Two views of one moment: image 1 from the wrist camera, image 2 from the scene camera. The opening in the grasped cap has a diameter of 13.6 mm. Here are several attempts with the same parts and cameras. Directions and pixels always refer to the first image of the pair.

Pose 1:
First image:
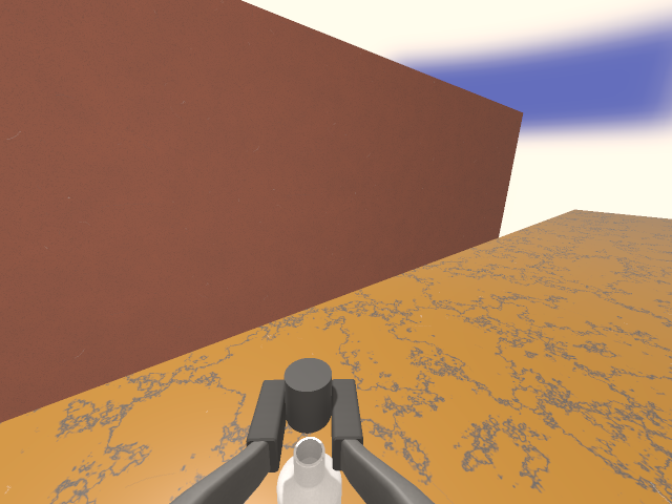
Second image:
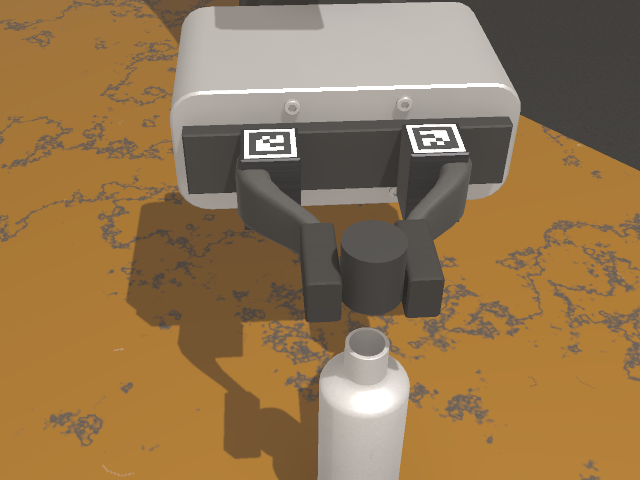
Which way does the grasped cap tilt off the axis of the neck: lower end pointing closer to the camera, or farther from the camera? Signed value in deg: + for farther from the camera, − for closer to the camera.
0
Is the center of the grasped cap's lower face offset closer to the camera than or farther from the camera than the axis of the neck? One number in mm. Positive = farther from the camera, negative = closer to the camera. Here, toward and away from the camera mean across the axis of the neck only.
0.0

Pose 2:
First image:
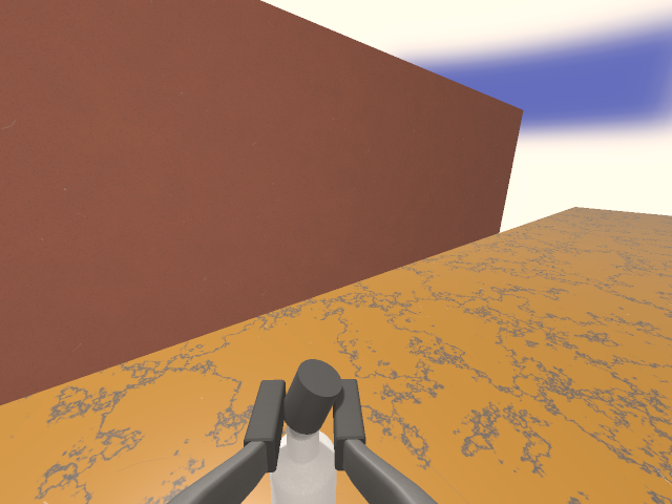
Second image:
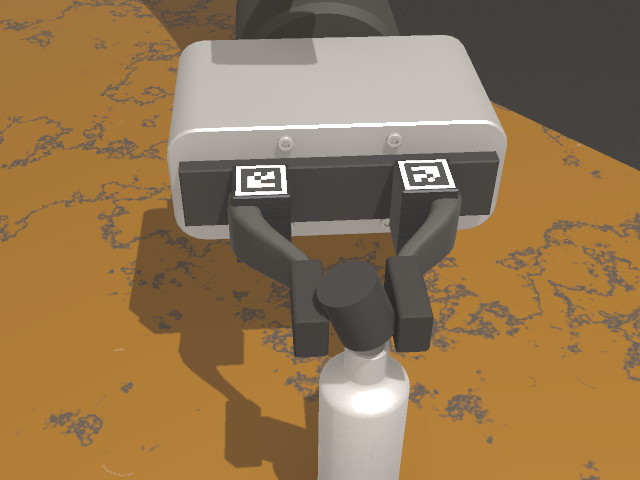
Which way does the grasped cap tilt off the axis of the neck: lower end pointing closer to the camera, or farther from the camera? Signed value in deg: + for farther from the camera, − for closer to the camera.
4
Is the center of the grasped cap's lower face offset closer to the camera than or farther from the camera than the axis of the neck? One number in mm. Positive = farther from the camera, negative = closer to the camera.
0.2

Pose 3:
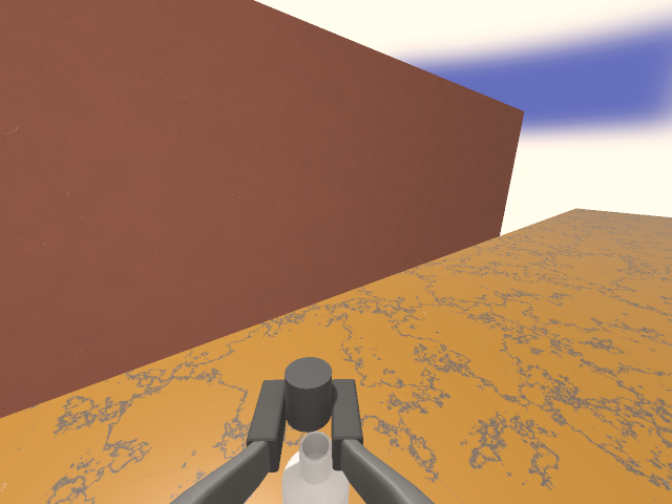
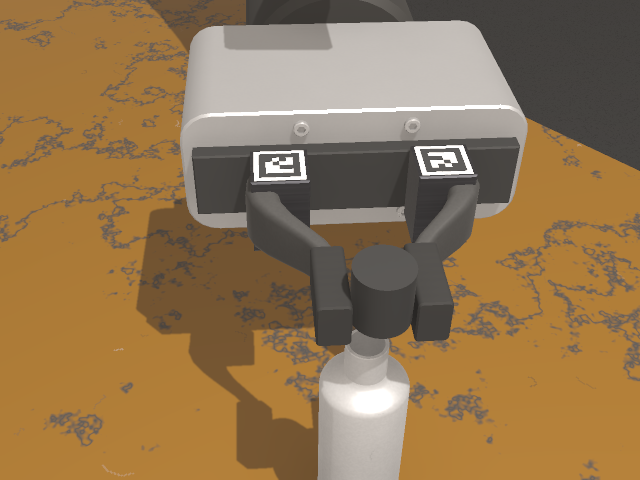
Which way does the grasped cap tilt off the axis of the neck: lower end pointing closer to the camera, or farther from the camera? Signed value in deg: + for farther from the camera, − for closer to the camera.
-2
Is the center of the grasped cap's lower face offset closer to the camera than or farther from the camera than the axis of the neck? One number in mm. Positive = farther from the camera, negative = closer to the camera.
2.6

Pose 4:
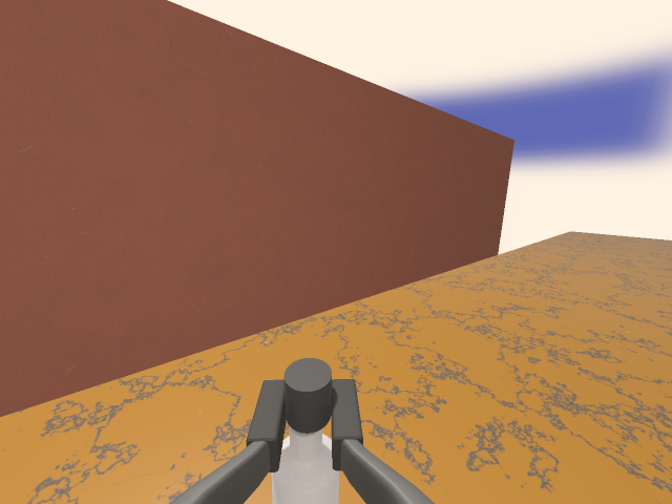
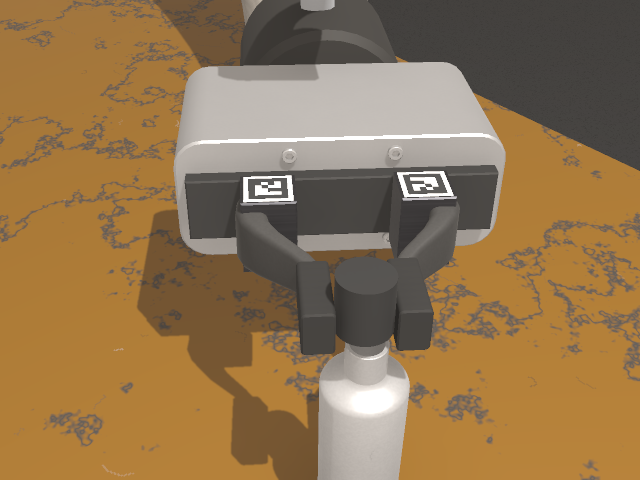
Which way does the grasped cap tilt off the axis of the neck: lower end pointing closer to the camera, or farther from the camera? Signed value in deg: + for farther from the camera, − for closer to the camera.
5
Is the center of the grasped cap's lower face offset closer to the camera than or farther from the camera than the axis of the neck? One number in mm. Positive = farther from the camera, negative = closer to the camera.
-1.1

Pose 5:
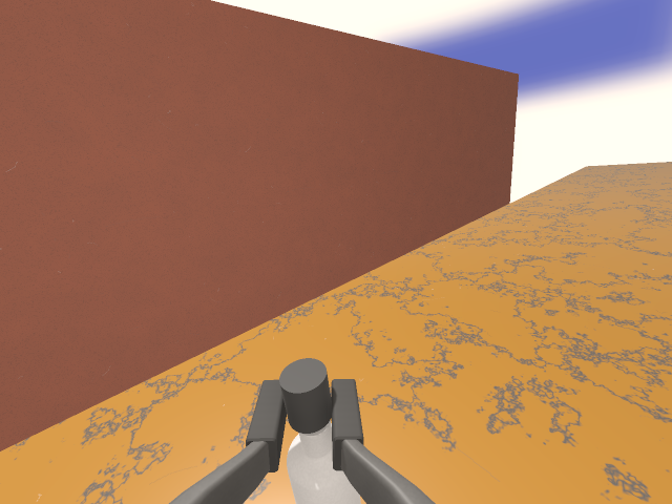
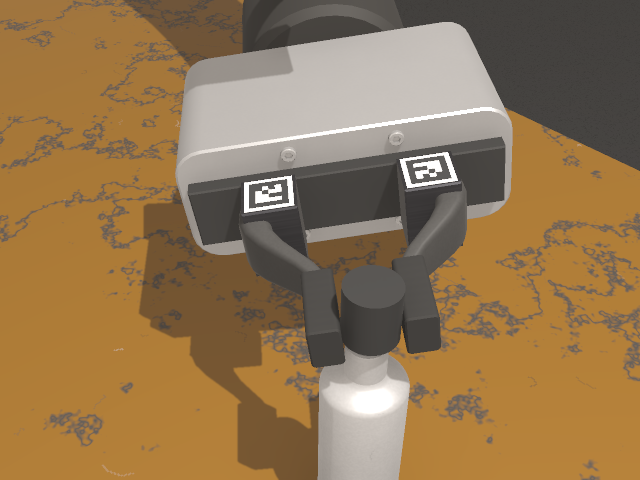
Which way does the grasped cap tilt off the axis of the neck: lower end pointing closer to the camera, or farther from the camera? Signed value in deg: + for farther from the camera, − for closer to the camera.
0
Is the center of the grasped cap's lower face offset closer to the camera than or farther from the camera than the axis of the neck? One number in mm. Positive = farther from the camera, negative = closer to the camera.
0.3
